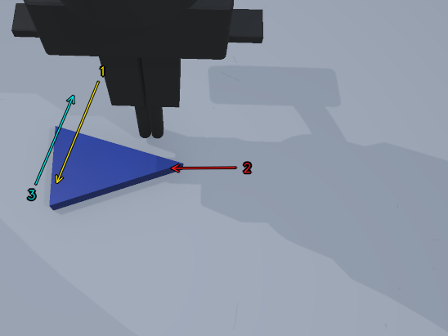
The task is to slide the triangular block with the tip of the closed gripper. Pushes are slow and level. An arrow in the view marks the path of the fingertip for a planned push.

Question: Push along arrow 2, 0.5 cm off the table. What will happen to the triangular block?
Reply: It slides along with almost no turn.
